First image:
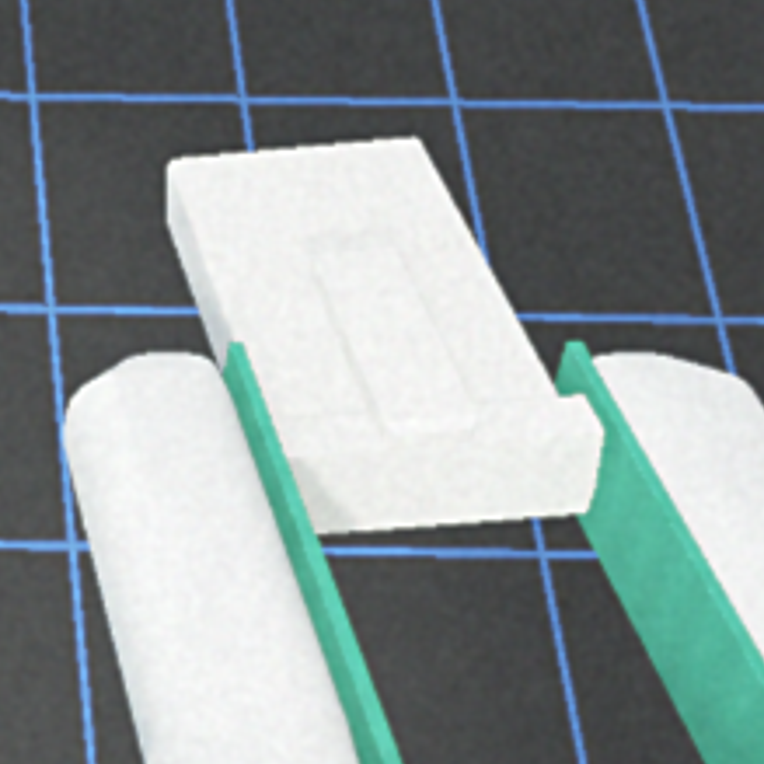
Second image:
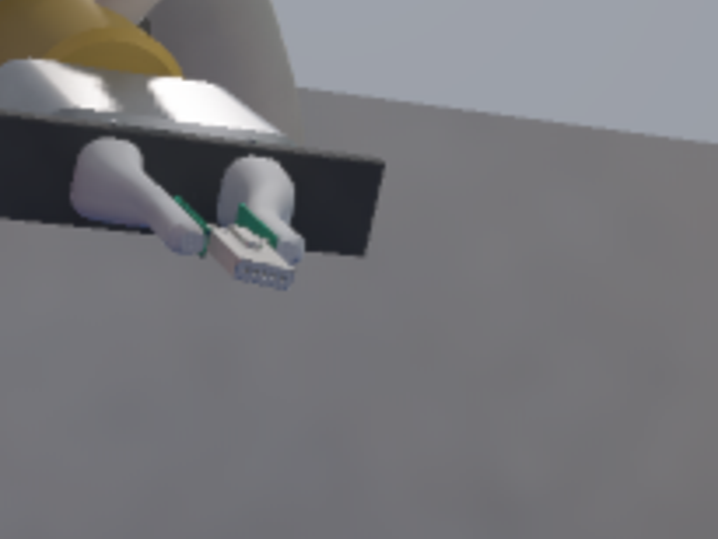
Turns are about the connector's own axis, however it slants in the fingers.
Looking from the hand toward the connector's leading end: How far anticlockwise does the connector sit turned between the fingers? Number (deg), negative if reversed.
+7
